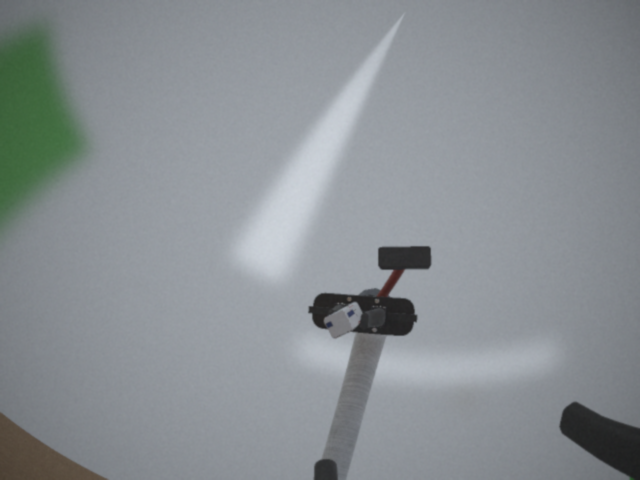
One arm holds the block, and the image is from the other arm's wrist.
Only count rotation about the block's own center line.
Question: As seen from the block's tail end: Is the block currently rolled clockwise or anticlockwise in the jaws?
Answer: clockwise

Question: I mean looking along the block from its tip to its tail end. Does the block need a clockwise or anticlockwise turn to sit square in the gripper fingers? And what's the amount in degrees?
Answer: 31.2° clockwise

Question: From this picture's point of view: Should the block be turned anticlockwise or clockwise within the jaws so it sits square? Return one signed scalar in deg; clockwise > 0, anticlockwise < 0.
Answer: 31.2

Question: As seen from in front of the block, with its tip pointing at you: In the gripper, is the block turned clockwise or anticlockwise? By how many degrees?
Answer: 31.2° anticlockwise
